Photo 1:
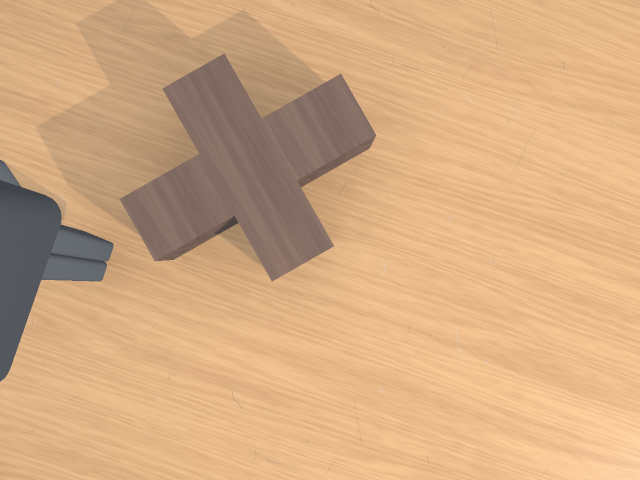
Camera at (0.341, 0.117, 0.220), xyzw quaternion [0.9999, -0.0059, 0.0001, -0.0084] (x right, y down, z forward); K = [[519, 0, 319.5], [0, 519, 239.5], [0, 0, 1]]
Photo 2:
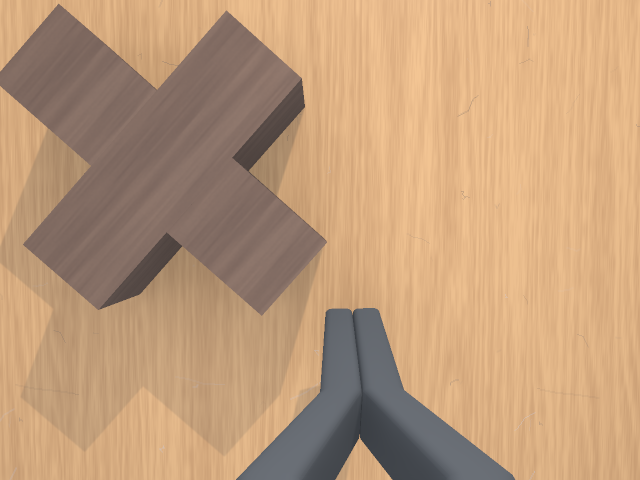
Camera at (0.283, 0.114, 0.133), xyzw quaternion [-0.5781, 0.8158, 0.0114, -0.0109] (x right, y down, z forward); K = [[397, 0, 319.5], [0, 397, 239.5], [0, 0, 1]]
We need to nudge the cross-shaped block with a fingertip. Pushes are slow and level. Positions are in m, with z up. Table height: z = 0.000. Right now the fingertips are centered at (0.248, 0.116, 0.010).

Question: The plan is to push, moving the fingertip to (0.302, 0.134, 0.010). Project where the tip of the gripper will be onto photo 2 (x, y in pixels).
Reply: (237, 192)

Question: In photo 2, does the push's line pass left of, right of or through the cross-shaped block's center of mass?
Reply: Right of it

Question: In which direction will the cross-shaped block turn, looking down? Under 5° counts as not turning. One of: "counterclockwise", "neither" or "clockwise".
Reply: counterclockwise
